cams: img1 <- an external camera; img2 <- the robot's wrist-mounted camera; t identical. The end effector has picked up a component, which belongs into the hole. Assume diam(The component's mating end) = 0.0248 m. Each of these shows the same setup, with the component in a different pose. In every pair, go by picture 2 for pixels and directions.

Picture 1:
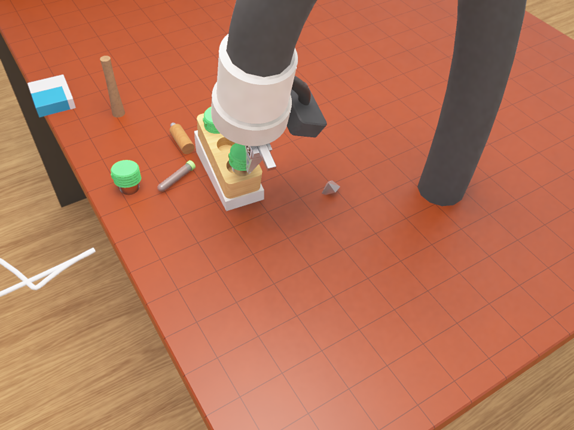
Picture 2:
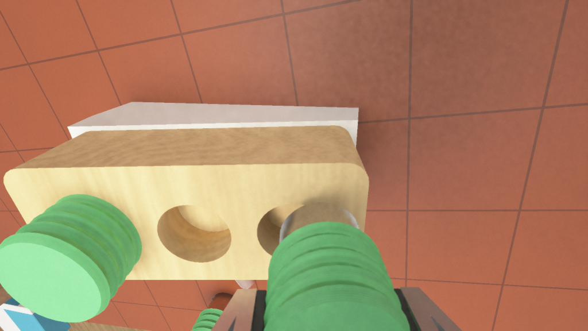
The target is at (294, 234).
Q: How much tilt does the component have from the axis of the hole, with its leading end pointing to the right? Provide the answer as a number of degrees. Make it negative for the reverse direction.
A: -2
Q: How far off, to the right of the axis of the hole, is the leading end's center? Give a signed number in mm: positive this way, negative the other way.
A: 8
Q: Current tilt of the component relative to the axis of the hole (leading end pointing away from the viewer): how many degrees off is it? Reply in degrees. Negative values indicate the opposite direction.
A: 2
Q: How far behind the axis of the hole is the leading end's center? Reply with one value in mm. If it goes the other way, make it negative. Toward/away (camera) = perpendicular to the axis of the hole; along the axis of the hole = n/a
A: -4
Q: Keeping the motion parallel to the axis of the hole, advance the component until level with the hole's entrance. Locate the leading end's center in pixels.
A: (318, 225)
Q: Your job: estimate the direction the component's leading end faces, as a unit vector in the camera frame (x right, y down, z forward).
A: [-0.01, -0.43, 0.90]

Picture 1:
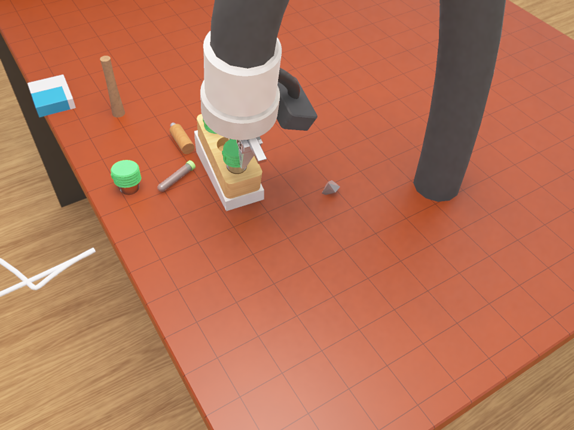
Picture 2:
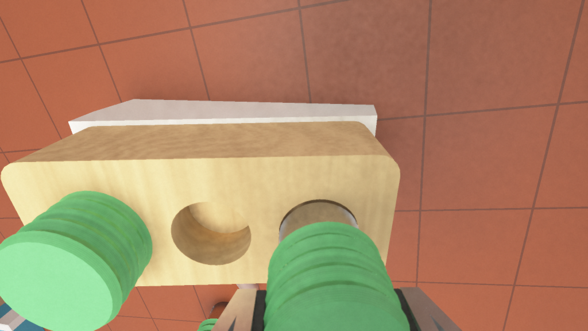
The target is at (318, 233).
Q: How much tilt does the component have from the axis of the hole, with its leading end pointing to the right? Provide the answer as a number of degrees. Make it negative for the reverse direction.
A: 0
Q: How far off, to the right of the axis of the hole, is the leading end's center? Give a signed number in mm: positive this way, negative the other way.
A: 0
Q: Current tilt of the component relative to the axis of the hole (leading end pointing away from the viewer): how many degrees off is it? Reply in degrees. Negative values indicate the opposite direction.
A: 0
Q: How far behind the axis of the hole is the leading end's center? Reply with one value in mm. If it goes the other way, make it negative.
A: 0
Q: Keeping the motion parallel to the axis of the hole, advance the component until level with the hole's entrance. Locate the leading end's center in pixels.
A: (318, 232)
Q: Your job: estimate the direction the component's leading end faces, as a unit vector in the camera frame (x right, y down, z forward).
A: [-0.02, -0.43, 0.90]

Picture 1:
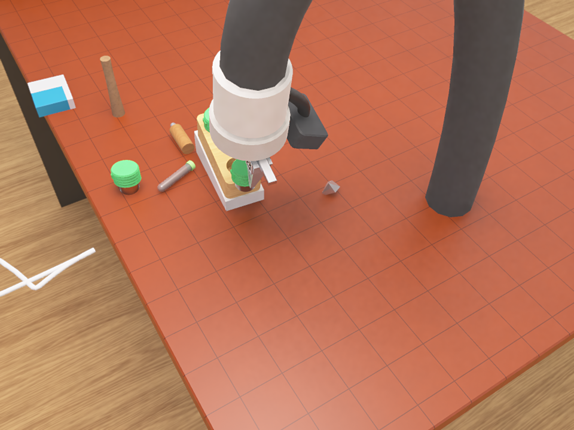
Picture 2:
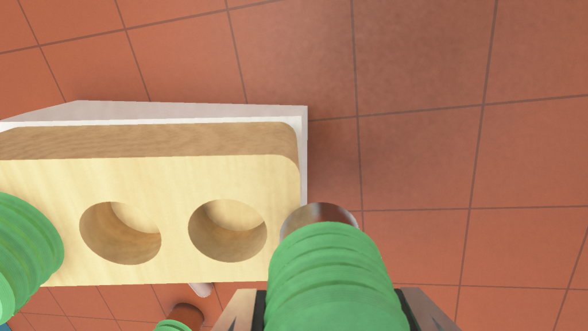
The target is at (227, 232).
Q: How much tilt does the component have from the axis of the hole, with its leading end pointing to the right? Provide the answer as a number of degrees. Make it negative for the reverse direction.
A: 0
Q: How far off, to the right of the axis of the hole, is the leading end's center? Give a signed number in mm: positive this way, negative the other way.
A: 29
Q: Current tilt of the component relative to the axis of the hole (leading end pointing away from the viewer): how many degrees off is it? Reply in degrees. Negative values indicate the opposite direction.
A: 0
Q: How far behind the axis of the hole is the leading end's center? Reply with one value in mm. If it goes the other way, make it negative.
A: -3
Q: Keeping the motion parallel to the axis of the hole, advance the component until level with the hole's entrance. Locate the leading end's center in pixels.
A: (318, 231)
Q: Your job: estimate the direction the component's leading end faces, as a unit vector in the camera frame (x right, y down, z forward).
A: [-0.01, -0.43, 0.90]

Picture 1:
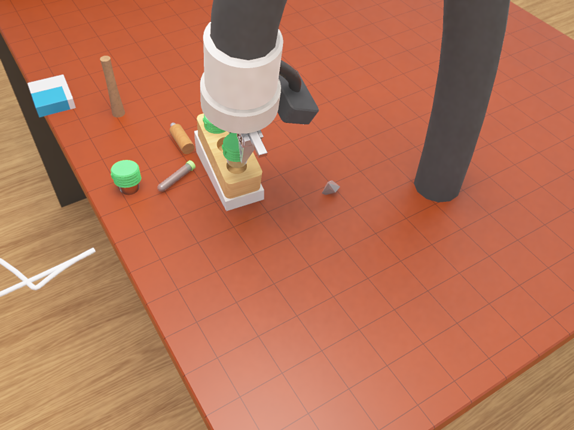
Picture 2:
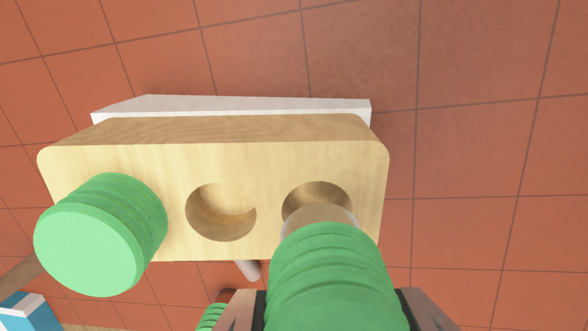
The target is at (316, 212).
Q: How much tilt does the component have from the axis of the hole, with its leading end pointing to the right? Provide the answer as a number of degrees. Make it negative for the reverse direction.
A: 0
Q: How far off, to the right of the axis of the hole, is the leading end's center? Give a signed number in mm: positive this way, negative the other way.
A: 0
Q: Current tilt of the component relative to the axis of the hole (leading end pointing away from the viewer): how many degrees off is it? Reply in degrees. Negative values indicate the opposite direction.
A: 0
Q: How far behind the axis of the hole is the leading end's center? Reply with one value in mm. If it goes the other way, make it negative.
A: 0
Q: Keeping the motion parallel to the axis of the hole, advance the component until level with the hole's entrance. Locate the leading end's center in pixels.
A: (316, 212)
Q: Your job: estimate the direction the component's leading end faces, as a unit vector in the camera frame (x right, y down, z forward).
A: [0.00, -0.43, 0.90]
